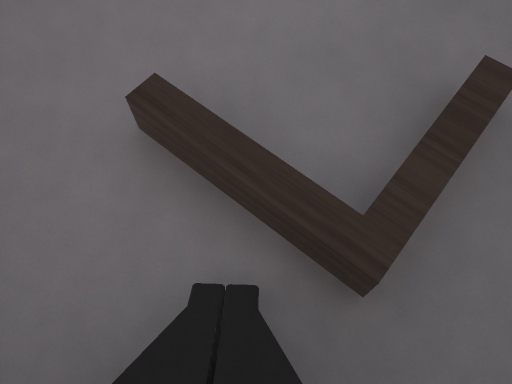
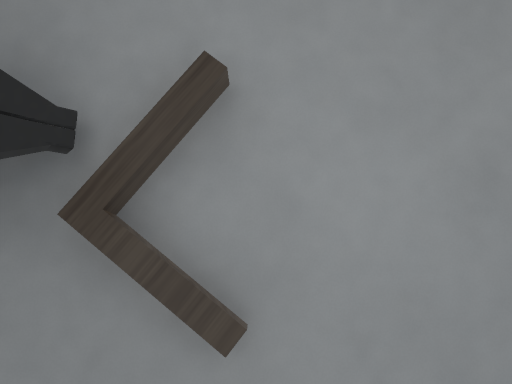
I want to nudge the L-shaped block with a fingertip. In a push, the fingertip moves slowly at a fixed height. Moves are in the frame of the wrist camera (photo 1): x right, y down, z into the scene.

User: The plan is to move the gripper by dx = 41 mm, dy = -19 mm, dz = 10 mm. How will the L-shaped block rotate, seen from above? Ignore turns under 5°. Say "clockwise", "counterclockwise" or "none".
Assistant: counterclockwise

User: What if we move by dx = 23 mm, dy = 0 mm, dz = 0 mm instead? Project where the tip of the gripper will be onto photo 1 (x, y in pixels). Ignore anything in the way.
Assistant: (302, 301)

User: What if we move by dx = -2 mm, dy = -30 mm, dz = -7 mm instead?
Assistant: (217, 201)

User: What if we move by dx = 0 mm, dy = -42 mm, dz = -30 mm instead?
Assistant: (216, 149)
